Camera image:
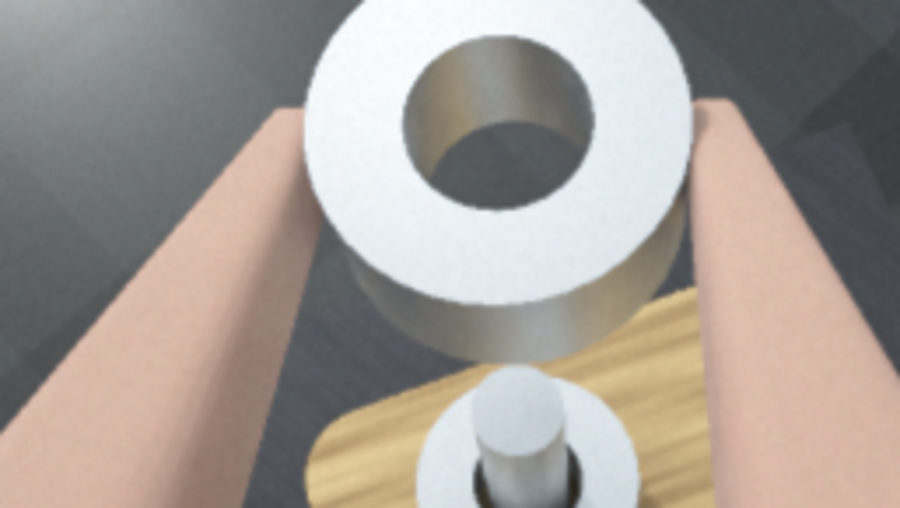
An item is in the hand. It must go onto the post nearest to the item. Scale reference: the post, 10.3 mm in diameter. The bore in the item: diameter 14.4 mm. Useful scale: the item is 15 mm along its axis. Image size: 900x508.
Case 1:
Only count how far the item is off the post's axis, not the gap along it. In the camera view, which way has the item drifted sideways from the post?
To the right

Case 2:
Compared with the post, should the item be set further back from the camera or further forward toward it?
Further forward
